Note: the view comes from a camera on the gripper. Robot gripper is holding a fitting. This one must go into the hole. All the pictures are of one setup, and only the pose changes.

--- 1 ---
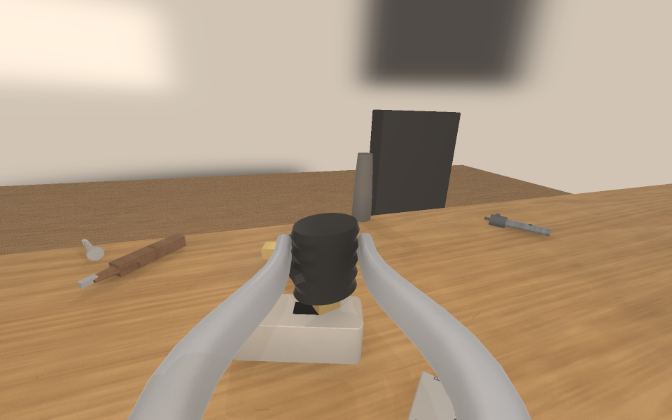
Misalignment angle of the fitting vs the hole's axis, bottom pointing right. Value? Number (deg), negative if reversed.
+1
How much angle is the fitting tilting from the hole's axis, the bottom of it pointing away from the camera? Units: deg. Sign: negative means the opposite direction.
+2
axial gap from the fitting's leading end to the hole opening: 0 mm

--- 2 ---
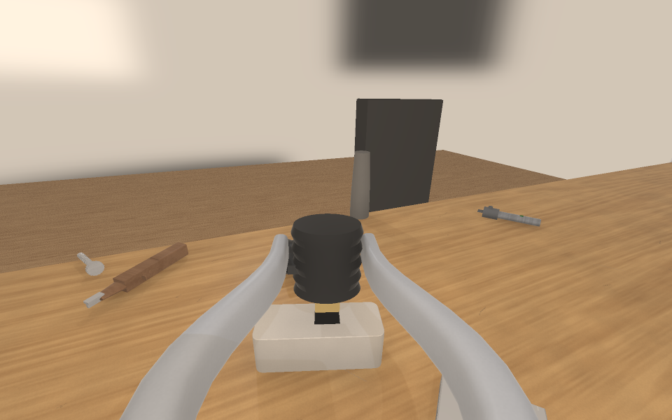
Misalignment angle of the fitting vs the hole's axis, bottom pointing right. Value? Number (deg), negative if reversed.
0
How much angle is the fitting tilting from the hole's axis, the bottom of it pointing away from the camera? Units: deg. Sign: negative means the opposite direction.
0
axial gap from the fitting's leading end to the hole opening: 8 mm

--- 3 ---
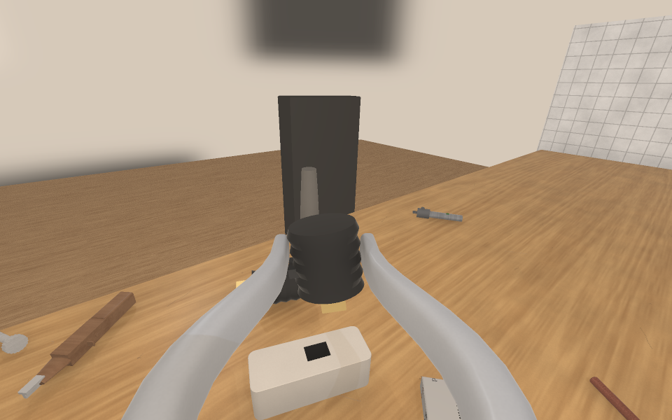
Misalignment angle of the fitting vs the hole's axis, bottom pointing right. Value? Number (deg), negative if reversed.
+8
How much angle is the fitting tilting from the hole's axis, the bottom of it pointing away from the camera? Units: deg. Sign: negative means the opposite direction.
-2
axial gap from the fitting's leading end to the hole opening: 35 mm

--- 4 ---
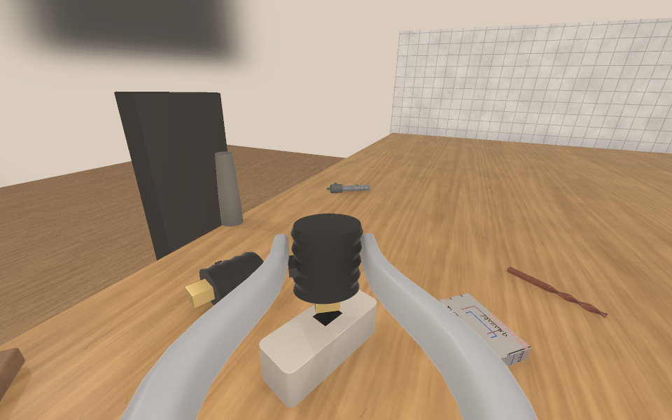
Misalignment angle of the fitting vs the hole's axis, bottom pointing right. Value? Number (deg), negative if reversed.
0
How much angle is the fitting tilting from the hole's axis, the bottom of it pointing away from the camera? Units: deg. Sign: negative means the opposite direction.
0
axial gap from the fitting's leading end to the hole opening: 8 mm

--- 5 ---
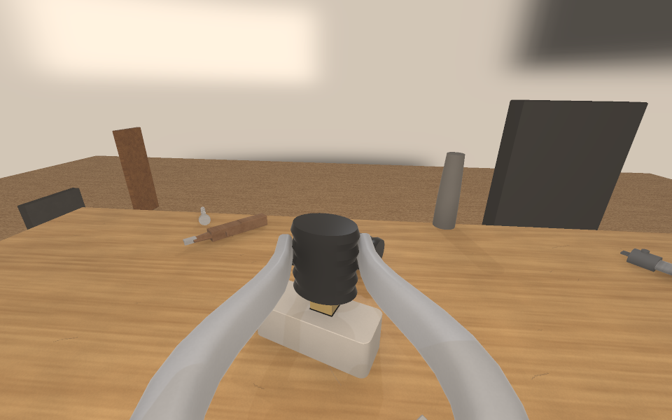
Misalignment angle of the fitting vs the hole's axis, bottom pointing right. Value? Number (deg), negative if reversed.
0
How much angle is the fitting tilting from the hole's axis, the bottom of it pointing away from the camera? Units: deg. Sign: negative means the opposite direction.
0
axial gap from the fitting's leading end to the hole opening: 0 mm
